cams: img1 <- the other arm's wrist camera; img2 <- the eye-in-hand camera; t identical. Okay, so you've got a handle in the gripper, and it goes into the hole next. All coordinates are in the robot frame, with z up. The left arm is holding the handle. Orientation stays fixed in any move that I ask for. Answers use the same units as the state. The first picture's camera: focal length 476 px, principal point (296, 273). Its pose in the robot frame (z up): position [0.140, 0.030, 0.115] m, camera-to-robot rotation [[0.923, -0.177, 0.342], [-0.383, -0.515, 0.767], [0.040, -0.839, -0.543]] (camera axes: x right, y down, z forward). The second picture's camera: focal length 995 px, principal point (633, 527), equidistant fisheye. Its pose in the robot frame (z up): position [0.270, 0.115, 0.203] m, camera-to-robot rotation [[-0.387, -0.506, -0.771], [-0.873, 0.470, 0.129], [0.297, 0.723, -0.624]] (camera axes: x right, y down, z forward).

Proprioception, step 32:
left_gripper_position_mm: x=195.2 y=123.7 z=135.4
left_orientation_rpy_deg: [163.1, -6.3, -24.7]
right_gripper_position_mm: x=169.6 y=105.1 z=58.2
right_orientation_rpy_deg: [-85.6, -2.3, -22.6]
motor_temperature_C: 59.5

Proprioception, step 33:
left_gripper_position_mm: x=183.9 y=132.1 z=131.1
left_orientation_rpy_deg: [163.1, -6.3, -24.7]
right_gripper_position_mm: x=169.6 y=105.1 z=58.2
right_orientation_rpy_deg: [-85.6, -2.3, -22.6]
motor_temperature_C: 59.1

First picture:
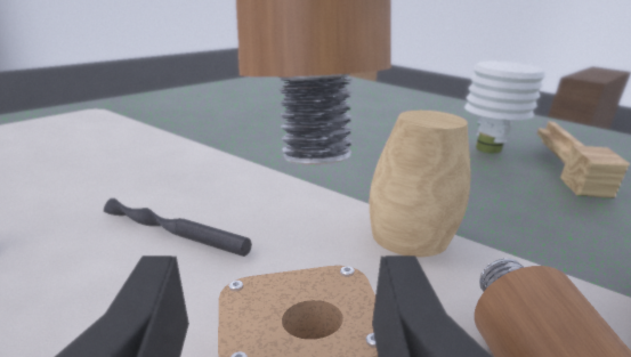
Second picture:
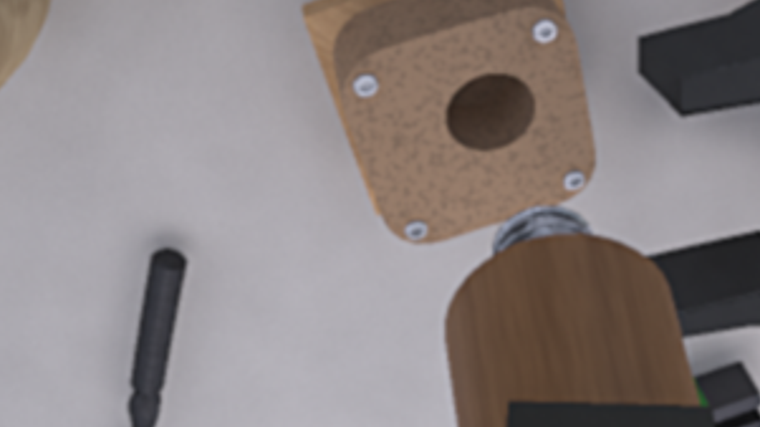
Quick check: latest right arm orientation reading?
[-85.6, -2.3, -22.6]
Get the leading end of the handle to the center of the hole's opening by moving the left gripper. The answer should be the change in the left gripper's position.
x=1.1 y=-1.4 z=-46.1
